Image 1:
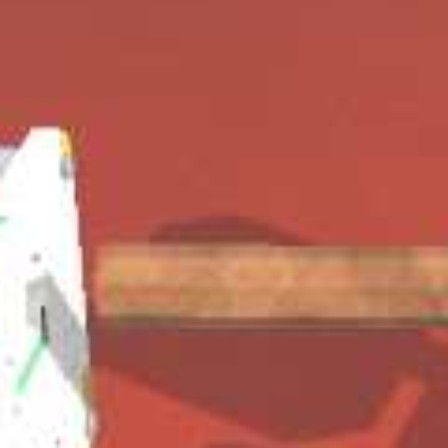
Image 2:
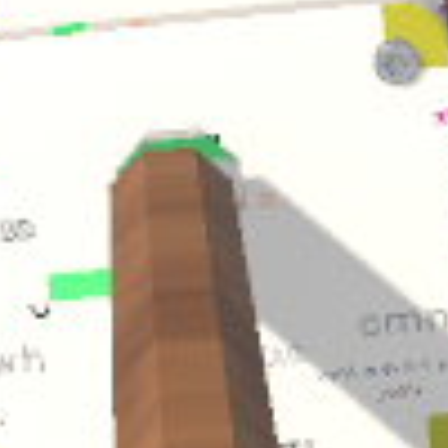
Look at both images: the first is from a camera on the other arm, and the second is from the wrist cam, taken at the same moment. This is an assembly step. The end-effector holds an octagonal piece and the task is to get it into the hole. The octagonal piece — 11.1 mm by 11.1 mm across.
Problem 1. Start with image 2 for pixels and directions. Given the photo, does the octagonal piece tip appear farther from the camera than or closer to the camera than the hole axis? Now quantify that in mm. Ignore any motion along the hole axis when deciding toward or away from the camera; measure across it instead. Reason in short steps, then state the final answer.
Image 2: leading end at (171, 207), hole at (182, 190)
Image 1: leading end at (100, 286), hole at (35, 294)
Let g be the gap along the axis, d the offset away from image 2's camera, and s the offset to the right in image 2
s ≈ -0.6 mm
In image 2 it looks 1.7 mm out along the axis: 0.33 g + 0.94 d = 1.7
In image 1 it looks 9.4 mm out along the axis: 0.97 g + 0.04 d + 0.25 s = 9.4
Solving: g = 9.9 mm, d = -1.7 mm
Answer: 1.7 mm closer
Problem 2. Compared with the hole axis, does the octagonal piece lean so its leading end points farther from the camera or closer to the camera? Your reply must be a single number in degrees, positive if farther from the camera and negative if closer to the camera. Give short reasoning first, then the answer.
Leading end at (171, 207)
30 mm back along its center line: (183, 329)
If it were straight, that would be at (143, 332)
The difference has a component of 10.4 px closer to the camera
At about 11.66 px/mm, that's 10.4 / 11.66 = 0.9 mm
Its rear end leans asin(0.9 / 30) = 2° that way, so its leading end points farther from the camera
Answer: 2
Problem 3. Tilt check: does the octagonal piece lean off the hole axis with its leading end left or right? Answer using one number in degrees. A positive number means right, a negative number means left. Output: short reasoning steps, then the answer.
Leading end at (171, 207)
30 mm back along its center line: (183, 329)
If it were straight, that would be at (143, 332)
The difference has a component of 38.1 px right
At about 12.78 px/mm, that's 38.1 / 12.78 = 3.0 mm
Its rear end leans asin(3.0 / 30) = 6° that way, so its leading end points left
Answer: -6
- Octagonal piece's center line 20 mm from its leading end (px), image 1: (237, 286)
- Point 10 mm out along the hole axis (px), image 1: (102, 297)
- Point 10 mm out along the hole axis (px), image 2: (174, 225)
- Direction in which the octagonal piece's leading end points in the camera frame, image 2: [-0.19, -0.33, 0.92]
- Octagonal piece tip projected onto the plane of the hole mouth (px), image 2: (179, 172)
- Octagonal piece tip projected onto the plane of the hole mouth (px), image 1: (34, 283)
